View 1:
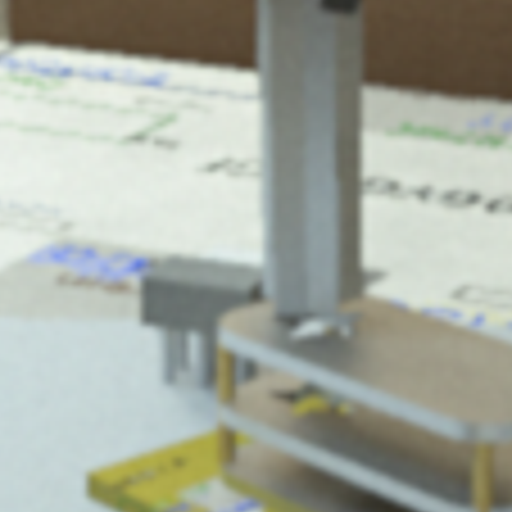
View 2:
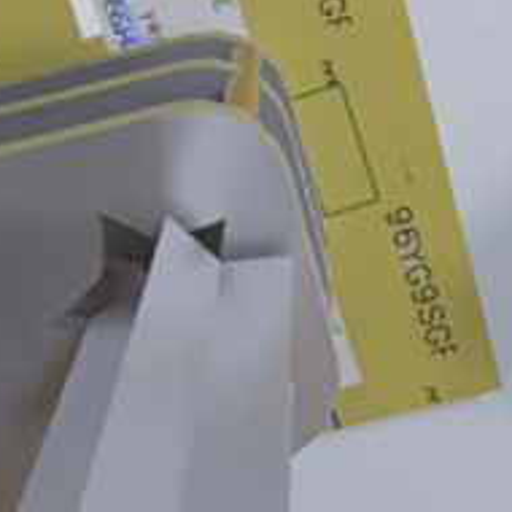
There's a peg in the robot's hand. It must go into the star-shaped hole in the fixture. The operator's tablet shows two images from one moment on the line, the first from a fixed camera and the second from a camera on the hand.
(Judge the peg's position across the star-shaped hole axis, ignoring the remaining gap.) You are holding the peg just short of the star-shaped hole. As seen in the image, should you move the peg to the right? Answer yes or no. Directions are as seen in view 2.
No

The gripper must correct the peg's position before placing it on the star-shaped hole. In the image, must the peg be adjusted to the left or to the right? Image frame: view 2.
To the left

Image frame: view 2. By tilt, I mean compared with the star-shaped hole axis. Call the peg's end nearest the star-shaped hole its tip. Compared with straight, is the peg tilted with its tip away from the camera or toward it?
It's tilted with its tip away from the camera.

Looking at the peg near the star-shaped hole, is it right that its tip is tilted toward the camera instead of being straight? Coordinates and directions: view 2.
No

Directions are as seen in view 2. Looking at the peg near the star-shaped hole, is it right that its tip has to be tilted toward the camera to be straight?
Yes

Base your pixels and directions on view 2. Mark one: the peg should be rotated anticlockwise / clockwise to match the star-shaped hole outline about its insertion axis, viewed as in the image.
anticlockwise

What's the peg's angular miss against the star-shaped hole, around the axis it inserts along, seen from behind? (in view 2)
15 degrees clockwise

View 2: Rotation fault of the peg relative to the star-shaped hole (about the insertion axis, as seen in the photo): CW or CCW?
CW
